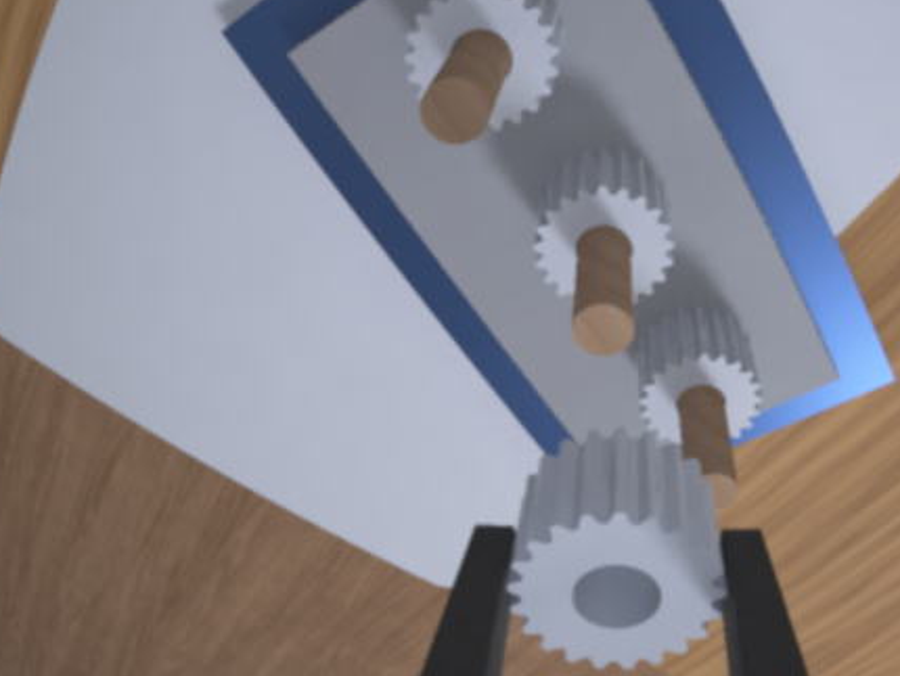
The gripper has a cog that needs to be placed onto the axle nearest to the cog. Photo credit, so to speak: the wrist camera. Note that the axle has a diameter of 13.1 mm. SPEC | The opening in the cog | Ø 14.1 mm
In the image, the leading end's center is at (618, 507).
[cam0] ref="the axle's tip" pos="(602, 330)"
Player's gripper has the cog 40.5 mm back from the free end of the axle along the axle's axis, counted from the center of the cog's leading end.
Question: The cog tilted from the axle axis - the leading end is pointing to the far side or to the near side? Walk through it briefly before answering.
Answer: If it were straight, the cog would be seen about 47° from end-on
It's seen about 38° from end-on
Its rear end leans 47 - 38 = 9° to the near side, so its leading end points to the far side
Answer: far side
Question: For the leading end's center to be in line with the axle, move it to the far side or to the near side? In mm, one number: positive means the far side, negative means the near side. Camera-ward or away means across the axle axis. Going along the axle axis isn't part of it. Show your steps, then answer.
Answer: Leading end at (618, 507), axle at (602, 330)
Gap along the axis ≈ 40.5 mm
Pushed straight on, it lands at (617, 370)
Its miss has a component of 39.4 px to the far side
Scale that way ≈ 3.8 px/mm
Offset = 39.4 / 3.8 = 10.4 mm
Answer: -10.4
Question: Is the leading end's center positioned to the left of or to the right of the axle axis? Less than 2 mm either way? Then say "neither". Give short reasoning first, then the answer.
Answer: Leading end at (618, 507), axle at (602, 330)
Gap along the axis ≈ 40.5 mm
Pushed straight on, it lands at (617, 370)
Its miss has a component of 14.4 px right
Scale that way ≈ 4.71 px/mm
Offset = 14.4 / 4.71 = 3.1 mm
Answer: right
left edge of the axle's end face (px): (571, 330)
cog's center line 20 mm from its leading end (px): (616, 583)
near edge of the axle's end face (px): (602, 304)
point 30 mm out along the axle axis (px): (601, 426)
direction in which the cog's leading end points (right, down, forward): [0.02, -0.43, 0.90]
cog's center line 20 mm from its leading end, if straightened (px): (618, 597)
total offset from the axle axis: 10.8 mm
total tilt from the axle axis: 9°
